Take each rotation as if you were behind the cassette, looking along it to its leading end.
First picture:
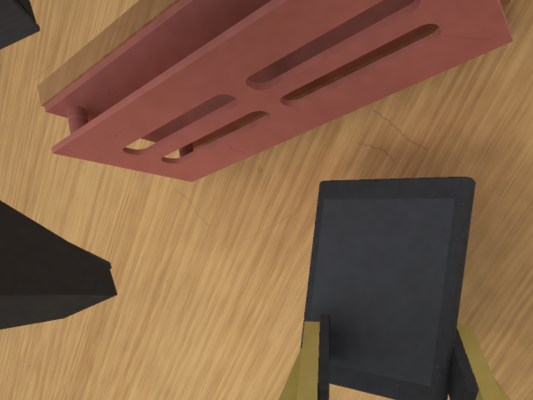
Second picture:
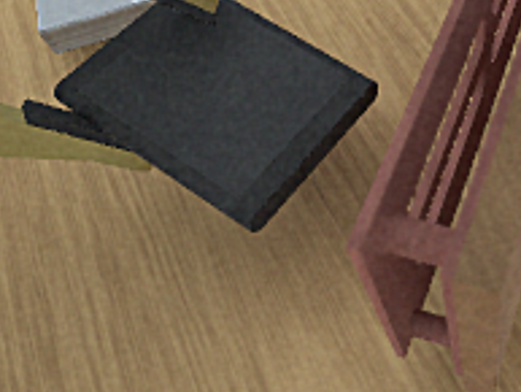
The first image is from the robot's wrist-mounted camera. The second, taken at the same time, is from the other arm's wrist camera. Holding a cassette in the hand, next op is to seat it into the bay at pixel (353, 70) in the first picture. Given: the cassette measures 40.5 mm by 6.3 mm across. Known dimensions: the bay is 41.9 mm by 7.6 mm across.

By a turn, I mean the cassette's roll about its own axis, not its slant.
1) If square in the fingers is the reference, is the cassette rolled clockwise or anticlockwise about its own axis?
anticlockwise

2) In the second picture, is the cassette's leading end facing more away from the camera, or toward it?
toward
